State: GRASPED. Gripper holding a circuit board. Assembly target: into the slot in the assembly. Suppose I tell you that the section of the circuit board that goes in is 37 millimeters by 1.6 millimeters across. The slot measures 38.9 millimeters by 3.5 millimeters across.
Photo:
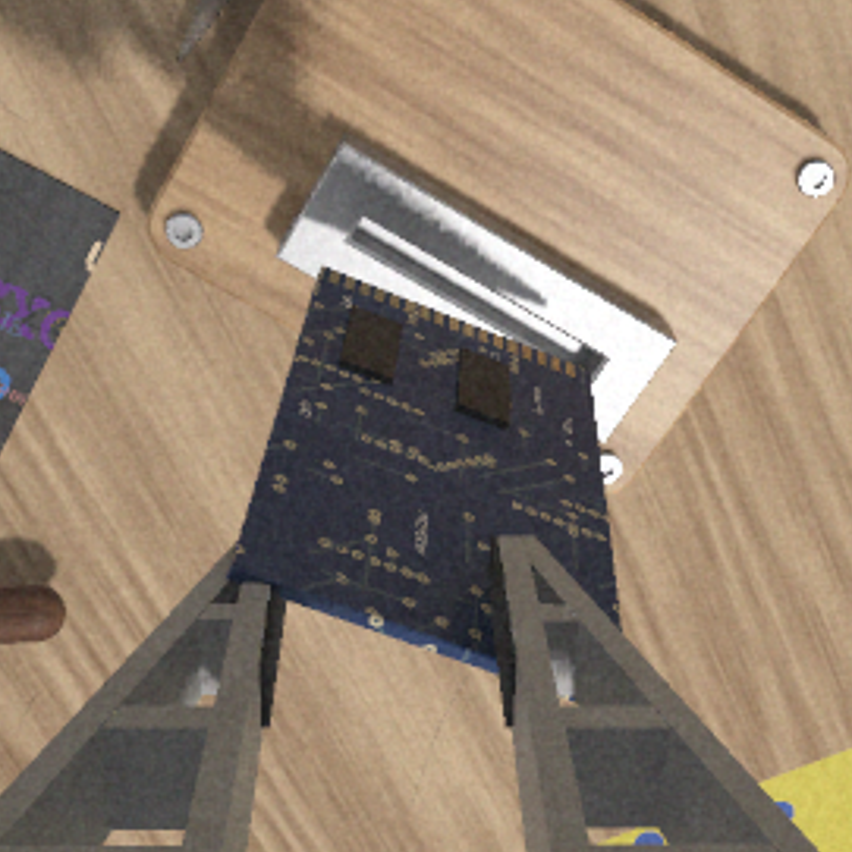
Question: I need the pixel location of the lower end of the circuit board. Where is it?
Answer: (455, 323)
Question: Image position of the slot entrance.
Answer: (480, 301)
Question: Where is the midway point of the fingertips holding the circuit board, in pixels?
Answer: (388, 564)
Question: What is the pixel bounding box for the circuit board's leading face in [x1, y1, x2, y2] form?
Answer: [317, 264, 590, 379]
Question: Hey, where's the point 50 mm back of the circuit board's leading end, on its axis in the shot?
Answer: (439, 548)
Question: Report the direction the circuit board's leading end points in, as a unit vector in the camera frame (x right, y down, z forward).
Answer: [0.04, -0.48, 0.88]
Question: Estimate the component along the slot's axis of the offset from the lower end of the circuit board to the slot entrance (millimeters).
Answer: 12.5 mm
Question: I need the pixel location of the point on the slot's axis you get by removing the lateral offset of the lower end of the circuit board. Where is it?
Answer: (485, 332)
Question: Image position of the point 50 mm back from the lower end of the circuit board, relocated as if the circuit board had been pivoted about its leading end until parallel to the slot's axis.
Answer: (477, 503)
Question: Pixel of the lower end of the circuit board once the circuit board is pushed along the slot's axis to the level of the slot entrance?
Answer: (451, 292)
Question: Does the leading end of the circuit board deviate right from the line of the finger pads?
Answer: yes
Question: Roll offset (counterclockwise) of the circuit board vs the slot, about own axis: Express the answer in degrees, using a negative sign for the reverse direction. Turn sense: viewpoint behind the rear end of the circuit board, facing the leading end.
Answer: 9
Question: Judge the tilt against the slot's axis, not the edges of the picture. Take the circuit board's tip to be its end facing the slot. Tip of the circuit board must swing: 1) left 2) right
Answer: 1
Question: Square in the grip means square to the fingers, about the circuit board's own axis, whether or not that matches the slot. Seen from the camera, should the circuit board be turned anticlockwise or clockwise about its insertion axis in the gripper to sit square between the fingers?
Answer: Anticlockwise
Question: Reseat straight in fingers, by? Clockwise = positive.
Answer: -21°
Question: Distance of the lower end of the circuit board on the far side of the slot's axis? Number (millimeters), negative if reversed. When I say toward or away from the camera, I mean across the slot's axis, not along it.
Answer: -1.9
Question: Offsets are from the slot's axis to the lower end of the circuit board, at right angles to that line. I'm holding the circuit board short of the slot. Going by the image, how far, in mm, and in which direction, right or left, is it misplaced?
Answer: 3.6 mm, left
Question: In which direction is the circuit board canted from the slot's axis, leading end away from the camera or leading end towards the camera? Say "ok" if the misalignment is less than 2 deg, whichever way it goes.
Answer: towards
